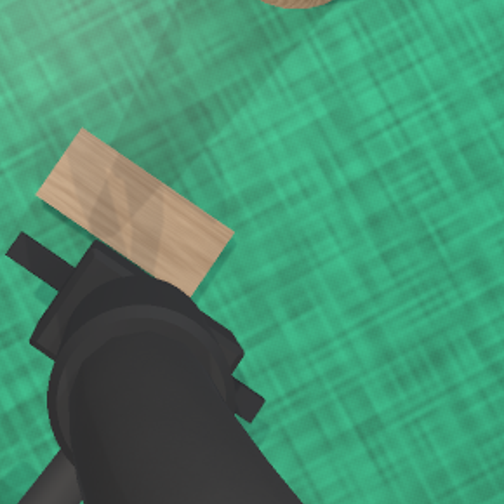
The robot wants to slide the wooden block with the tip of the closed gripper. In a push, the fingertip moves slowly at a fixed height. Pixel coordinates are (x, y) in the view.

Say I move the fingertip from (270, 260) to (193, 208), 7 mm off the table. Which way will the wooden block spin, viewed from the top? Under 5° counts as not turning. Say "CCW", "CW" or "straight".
CCW
